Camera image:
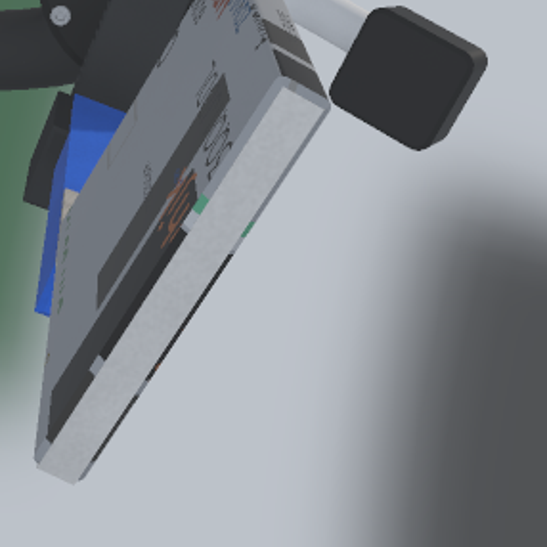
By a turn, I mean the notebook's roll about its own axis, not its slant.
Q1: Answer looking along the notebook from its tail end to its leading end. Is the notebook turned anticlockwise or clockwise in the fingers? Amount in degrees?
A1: 7° anticlockwise
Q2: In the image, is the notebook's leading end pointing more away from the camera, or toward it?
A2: Toward
